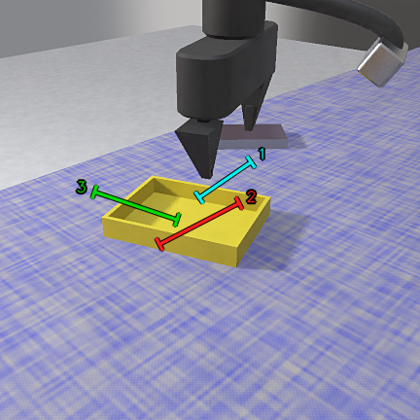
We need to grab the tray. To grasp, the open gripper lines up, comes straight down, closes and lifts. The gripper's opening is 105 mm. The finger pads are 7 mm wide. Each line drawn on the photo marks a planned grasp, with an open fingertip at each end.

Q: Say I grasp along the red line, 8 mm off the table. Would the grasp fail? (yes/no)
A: yes
